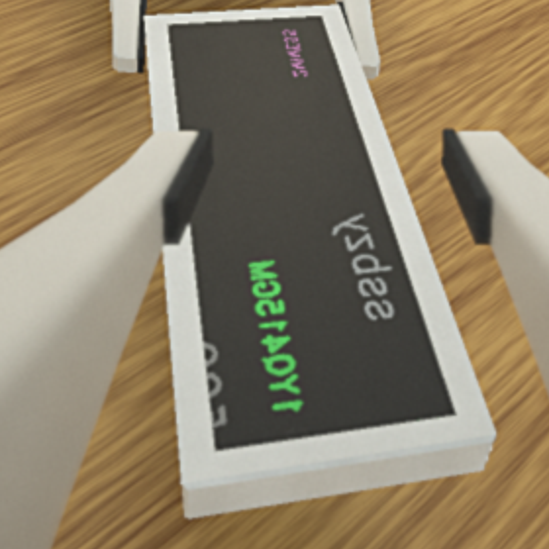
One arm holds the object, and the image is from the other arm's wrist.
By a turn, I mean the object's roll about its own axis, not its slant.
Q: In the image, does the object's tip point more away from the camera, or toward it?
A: toward
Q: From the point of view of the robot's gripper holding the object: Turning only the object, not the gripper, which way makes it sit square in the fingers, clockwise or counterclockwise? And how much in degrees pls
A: 4° counterclockwise
